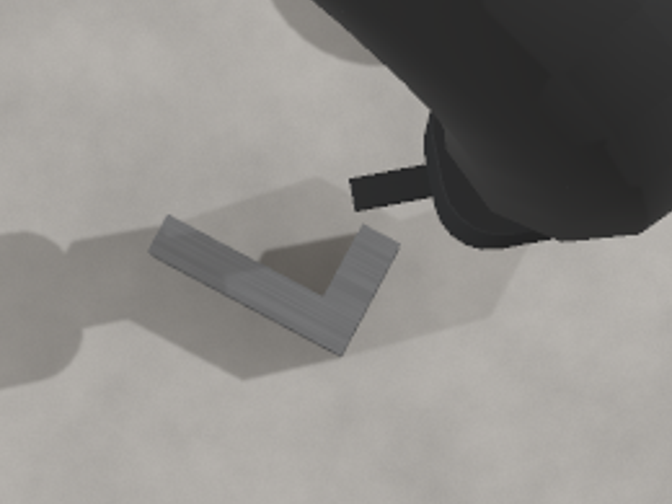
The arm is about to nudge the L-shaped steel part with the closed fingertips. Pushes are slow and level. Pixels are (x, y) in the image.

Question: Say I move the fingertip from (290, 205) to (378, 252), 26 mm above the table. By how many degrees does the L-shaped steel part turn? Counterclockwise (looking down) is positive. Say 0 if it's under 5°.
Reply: -17
